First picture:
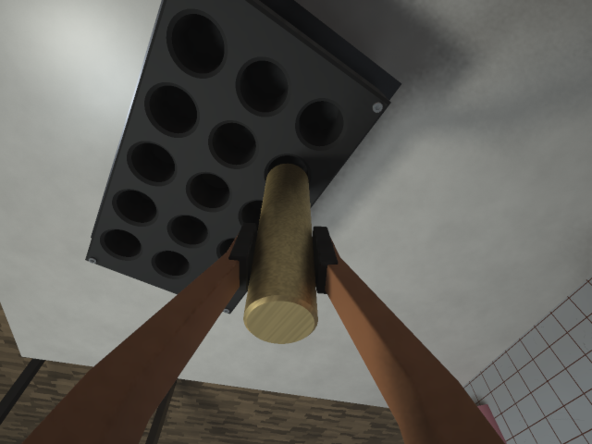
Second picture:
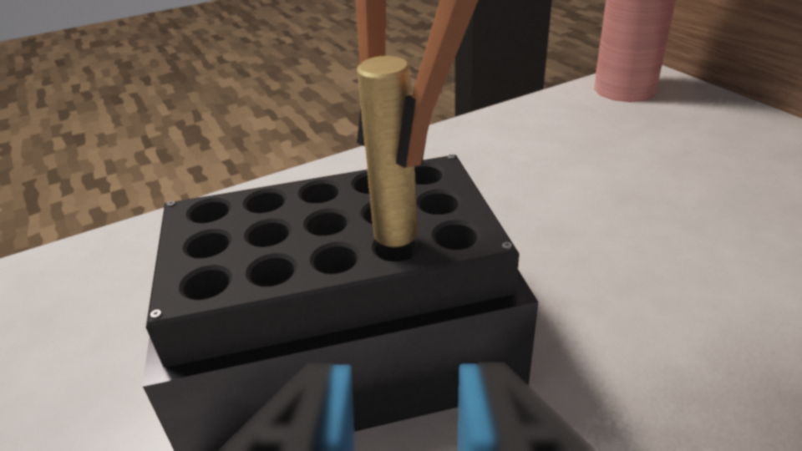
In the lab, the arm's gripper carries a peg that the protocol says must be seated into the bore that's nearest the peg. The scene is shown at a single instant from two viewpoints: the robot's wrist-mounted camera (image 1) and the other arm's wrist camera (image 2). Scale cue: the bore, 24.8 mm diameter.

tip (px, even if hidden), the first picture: (287, 182)
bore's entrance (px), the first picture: (287, 176)
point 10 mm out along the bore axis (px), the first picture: (287, 183)
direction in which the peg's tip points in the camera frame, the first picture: [-0.01, -0.59, 0.81]
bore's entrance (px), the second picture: (396, 245)
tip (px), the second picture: (395, 234)
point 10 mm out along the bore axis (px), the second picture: (395, 231)
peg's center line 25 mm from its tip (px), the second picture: (392, 198)
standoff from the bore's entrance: 8 mm
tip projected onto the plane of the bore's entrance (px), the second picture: (396, 245)
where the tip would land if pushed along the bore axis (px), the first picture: (287, 176)

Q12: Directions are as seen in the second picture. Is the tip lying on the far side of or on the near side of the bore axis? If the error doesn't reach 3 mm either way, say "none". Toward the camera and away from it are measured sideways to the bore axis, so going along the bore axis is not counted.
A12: none
